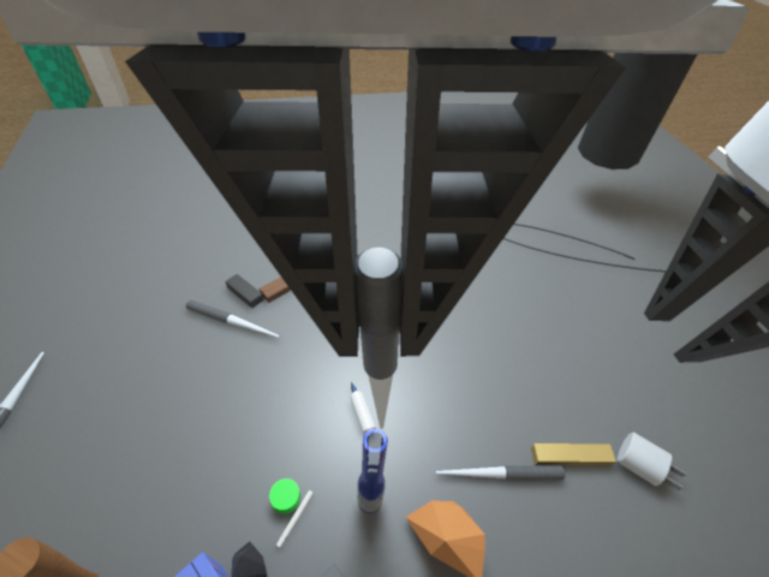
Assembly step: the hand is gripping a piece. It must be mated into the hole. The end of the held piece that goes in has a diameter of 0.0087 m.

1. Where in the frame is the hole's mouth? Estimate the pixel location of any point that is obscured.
[375, 440]
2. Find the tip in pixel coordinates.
[381, 426]
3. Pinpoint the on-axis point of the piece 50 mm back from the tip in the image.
[380, 372]
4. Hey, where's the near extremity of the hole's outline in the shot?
[374, 449]
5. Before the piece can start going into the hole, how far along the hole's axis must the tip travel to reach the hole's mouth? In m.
0.070 m
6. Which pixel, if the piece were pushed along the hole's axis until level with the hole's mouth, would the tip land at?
[375, 482]
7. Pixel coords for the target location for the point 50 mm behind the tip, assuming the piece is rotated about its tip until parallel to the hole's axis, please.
[389, 360]
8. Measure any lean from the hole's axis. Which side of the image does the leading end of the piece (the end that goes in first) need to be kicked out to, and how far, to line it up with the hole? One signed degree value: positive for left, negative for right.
3°
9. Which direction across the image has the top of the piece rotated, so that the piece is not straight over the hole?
Left
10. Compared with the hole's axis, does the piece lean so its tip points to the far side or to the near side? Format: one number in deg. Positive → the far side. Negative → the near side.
5
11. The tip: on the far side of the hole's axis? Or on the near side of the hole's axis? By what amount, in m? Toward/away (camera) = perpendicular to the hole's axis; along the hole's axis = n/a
near side, 0.023 m
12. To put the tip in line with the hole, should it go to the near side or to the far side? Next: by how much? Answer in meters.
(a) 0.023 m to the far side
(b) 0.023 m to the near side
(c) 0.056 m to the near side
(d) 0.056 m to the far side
a
